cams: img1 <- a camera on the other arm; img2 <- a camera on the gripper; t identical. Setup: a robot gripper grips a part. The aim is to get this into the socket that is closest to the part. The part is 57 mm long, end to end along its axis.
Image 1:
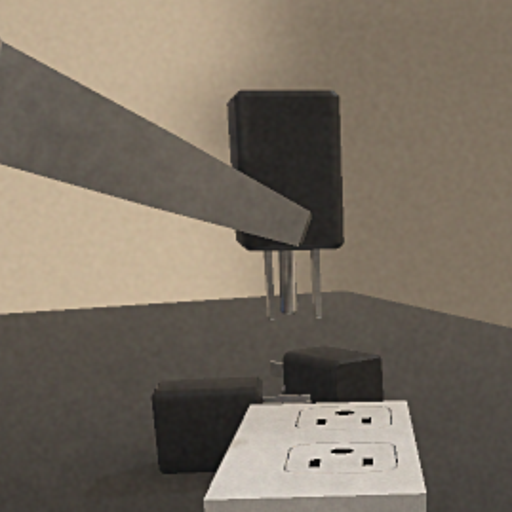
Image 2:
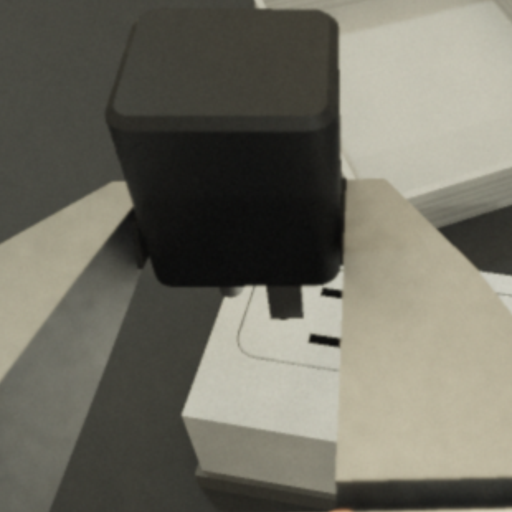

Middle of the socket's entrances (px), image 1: [344, 417]
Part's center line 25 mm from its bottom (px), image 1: [287, 221]
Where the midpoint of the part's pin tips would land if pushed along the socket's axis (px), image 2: [274, 362]
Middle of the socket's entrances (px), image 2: [309, 313]

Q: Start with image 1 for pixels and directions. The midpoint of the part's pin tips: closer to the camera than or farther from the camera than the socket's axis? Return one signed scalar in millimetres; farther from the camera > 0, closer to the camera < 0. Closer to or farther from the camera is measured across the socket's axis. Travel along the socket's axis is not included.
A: 5

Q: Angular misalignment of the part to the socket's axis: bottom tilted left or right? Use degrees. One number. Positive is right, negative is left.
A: 0

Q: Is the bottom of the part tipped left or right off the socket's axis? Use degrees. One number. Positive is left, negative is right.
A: 0
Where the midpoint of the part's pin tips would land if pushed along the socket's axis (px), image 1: [297, 415]
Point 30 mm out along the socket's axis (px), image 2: [301, 232]
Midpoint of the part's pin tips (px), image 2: [262, 288]
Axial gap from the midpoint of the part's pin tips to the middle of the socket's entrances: 28 mm
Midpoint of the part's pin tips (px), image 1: [292, 315]
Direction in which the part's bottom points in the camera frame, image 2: [-0.03, 0.69, 0.73]
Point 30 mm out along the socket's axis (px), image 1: [340, 310]

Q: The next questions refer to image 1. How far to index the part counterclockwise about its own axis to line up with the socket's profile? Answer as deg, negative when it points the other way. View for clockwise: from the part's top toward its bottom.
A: -11

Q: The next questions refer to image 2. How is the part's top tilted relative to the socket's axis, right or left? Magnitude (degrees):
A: 1° right

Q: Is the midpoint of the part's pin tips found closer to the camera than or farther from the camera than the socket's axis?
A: Closer

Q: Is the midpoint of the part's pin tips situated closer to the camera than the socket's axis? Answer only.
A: Yes

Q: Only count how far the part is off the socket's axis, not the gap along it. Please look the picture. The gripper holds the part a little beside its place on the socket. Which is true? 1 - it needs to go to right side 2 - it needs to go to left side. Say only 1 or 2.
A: 1
